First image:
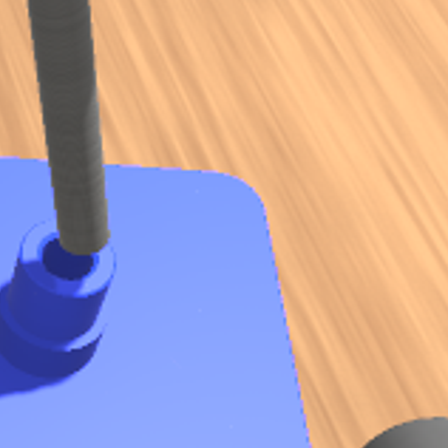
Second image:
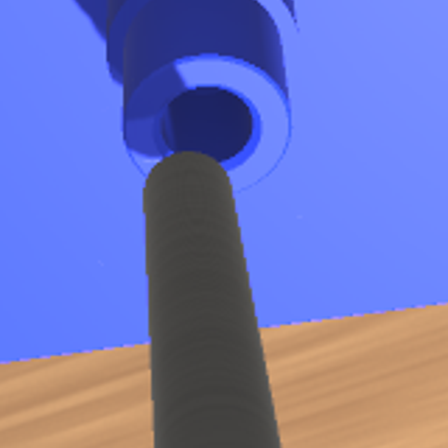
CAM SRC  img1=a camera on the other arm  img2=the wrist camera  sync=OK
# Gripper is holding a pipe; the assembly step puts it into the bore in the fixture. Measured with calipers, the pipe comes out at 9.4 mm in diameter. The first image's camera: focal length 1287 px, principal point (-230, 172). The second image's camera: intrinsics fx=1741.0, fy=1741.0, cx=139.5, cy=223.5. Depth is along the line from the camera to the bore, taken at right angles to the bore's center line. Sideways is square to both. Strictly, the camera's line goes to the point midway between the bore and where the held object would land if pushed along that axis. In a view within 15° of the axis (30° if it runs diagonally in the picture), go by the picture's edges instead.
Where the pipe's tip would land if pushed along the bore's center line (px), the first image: (73, 266)
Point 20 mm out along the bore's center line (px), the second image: (213, 239)
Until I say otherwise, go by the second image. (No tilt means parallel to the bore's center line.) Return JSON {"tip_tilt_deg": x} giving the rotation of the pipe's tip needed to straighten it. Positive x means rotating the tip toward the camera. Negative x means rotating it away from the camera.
{"tip_tilt_deg": 14.9}
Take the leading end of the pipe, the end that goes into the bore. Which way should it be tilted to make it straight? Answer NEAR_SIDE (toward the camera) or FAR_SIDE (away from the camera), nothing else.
NEAR_SIDE
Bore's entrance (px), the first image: (68, 255)
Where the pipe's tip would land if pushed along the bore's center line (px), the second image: (185, 140)
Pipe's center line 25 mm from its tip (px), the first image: (73, 143)
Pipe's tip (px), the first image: (84, 235)
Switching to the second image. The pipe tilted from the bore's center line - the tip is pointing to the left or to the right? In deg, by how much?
1.7 degrees left
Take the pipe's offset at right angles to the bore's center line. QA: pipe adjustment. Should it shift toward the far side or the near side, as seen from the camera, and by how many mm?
Near side, 1.2 mm
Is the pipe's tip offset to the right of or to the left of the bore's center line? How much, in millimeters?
2.4 mm left
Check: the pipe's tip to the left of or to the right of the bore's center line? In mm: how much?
2.4 mm left
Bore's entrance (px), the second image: (207, 130)
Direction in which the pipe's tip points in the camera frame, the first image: [0.24, 0.67, 0.70]
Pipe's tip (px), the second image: (187, 194)
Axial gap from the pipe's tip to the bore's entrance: 10.1 mm
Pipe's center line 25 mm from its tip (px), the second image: (198, 288)
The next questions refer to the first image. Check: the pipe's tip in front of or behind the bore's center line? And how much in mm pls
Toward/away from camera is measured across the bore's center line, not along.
2.1 mm in front
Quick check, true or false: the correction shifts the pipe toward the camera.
False
